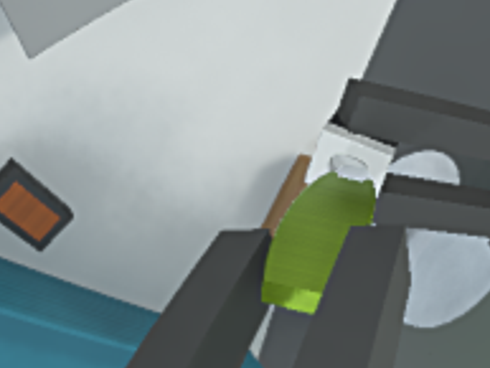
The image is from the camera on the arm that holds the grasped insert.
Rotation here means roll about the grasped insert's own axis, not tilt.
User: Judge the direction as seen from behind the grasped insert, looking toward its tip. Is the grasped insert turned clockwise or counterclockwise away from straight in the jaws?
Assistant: Clockwise
